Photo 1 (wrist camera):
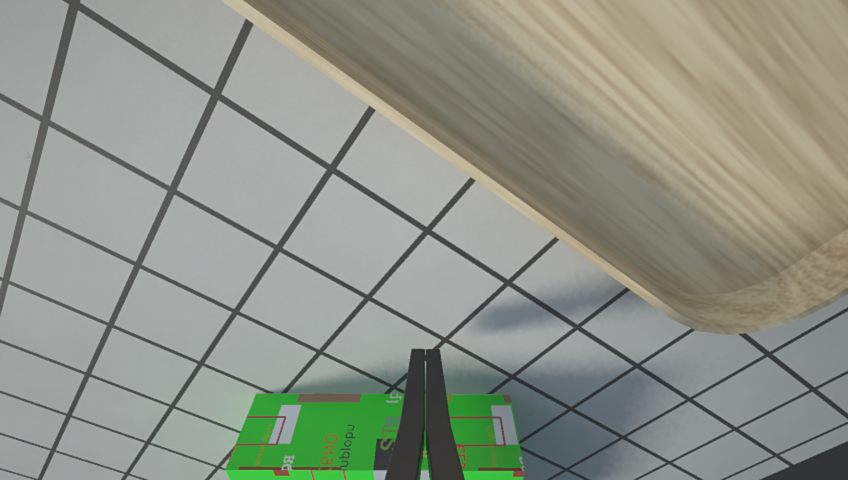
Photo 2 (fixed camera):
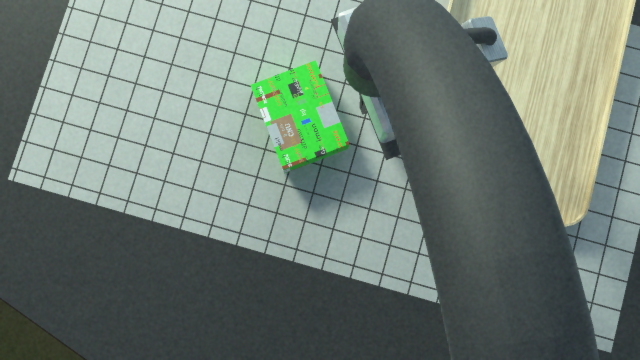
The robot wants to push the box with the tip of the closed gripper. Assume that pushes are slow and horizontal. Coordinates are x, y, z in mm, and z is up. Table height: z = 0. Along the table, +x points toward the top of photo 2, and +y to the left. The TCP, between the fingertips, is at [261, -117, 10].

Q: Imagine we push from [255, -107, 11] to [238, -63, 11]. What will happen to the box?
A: It slides, and turns clockwise by about 20° (seen from above).
